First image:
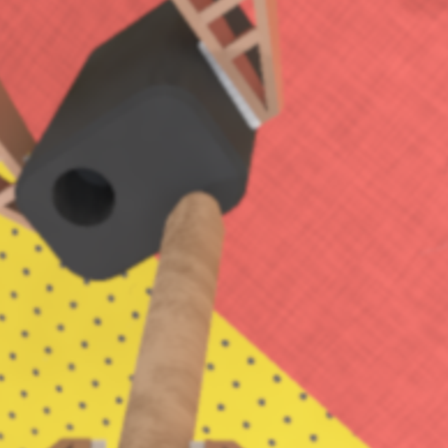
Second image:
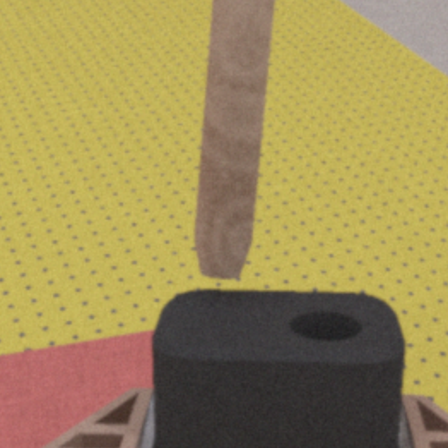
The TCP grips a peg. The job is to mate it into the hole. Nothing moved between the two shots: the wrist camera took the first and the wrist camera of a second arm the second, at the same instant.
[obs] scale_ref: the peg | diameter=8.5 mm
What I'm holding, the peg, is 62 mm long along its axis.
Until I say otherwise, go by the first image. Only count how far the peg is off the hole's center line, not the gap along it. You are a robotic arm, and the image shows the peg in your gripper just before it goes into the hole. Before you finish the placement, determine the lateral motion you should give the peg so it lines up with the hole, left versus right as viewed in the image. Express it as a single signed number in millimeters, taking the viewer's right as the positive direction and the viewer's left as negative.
-17 mm

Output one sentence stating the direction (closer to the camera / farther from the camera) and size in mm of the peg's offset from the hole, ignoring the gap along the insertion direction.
The peg is 6 mm closer to the camera.

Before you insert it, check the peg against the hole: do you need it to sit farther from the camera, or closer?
Farther

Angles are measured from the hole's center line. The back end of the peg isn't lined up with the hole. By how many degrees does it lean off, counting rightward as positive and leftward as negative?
+3°

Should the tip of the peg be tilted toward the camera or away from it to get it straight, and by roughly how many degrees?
Away from the camera, 7°
